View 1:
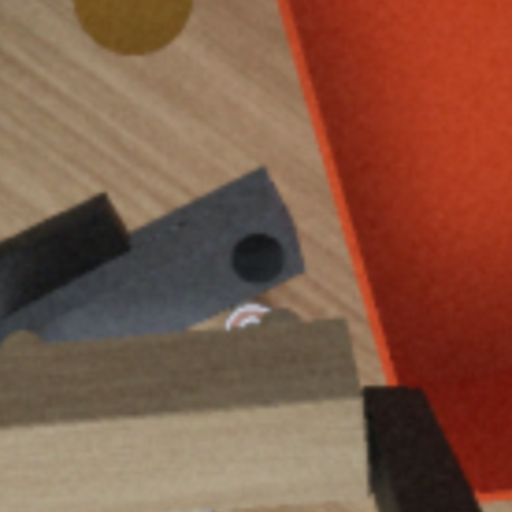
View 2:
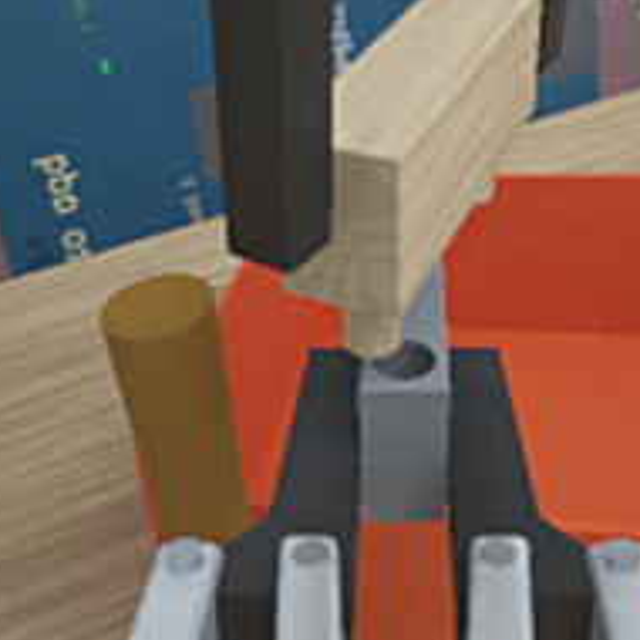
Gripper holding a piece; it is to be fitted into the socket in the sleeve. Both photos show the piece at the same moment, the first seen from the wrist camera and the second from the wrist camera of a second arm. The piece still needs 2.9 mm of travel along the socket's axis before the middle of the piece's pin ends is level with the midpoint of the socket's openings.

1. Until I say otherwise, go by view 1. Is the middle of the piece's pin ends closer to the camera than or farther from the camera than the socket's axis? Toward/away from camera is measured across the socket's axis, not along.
farther
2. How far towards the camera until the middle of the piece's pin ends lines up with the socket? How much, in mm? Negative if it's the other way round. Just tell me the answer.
3.1
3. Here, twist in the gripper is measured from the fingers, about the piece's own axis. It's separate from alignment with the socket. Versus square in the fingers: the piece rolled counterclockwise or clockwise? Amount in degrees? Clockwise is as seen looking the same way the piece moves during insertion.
8° counterclockwise
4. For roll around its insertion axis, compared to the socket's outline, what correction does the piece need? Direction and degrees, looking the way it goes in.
Counterclockwise 21°
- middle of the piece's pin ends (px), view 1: (151, 339)
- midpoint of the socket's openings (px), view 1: (143, 314)
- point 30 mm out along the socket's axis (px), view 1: (139, 406)
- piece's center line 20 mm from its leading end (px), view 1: (144, 403)
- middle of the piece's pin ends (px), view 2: (425, 261)
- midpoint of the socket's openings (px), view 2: (404, 275)
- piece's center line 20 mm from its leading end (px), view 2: (427, 149)
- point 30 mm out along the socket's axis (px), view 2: (404, 102)
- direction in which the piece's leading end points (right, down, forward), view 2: [0.00, 0.90, 0.44]
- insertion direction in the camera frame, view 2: [0.00, 0.92, 0.40]
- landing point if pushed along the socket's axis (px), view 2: (425, 276)
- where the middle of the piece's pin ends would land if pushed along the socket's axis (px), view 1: (151, 331)
